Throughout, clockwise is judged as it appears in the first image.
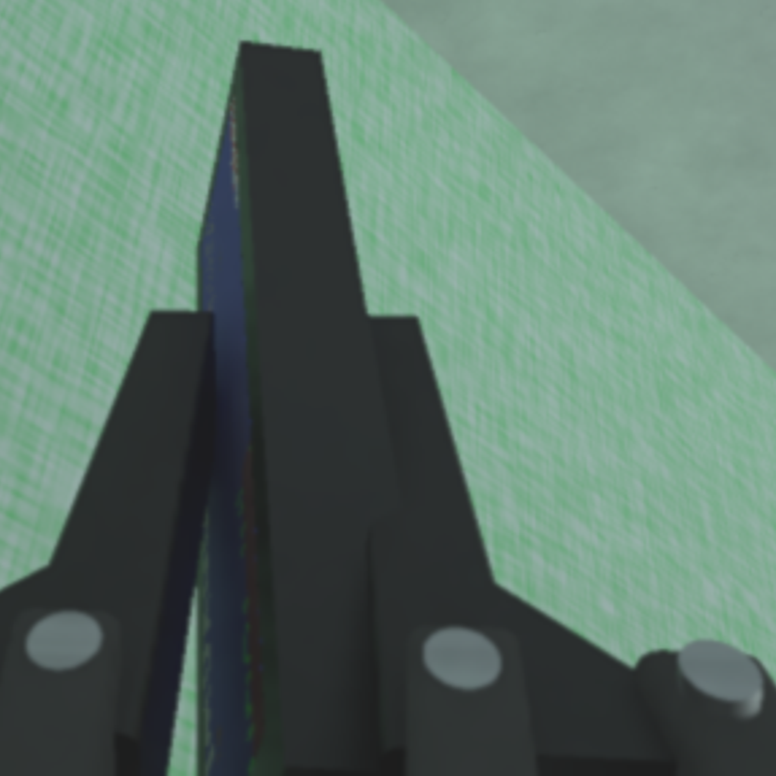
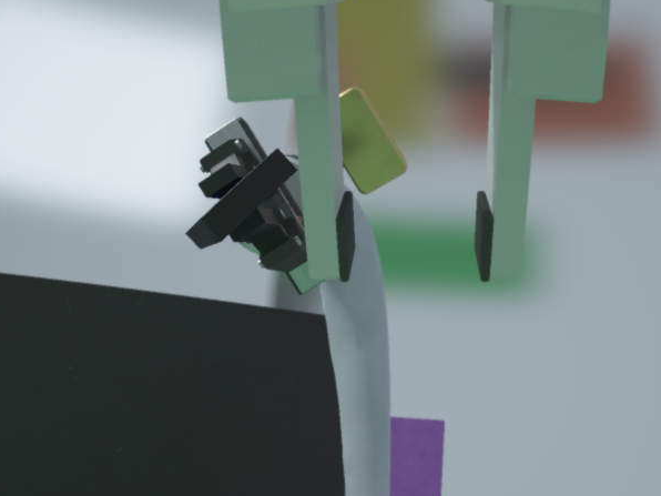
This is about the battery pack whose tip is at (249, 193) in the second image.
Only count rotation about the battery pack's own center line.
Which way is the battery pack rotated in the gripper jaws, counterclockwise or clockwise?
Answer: Clockwise
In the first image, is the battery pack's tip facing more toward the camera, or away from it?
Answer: Away
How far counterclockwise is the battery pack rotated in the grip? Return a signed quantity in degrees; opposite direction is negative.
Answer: -12
